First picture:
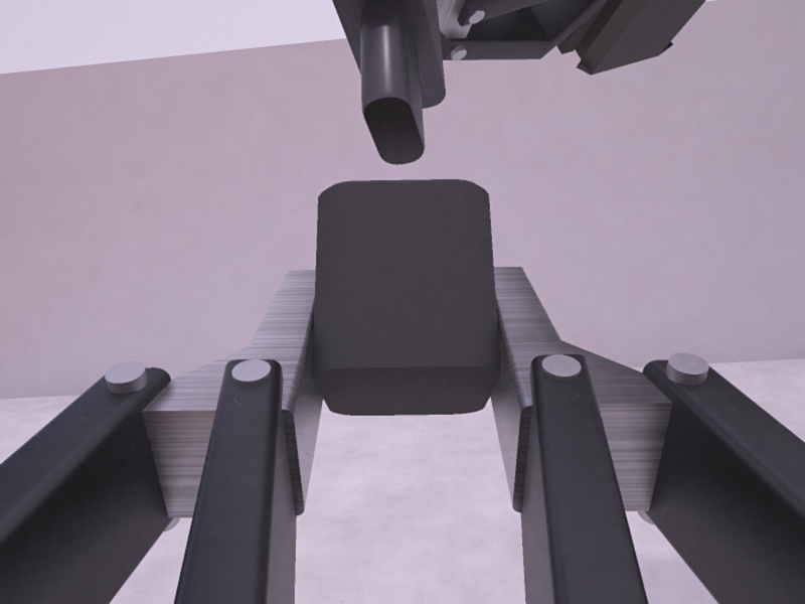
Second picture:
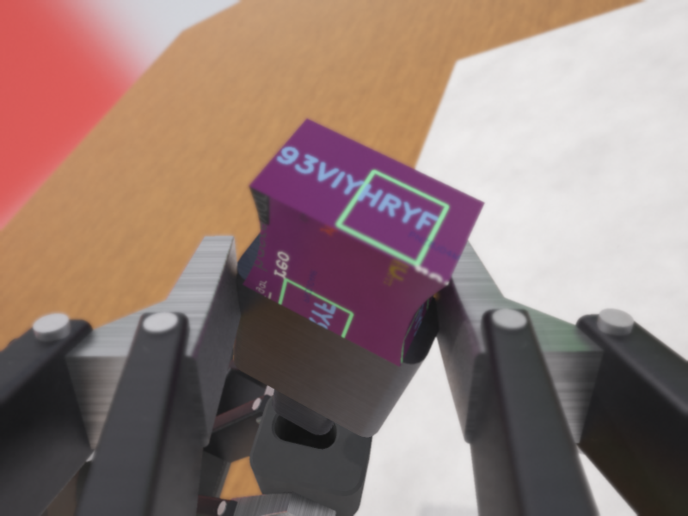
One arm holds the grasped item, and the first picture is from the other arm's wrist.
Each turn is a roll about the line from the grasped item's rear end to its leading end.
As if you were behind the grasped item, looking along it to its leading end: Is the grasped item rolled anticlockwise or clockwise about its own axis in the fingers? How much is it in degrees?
27° clockwise

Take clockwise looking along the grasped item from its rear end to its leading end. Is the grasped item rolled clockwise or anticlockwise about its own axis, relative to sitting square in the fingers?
clockwise

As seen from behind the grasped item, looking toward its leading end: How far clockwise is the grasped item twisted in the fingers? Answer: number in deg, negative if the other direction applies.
27
